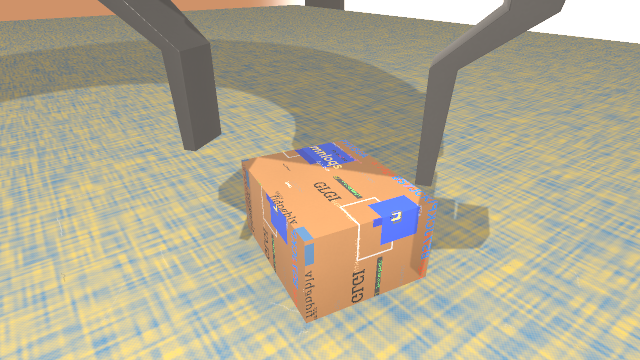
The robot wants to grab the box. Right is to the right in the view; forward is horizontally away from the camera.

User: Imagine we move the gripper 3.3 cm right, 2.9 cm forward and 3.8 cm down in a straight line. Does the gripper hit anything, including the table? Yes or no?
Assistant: Yes
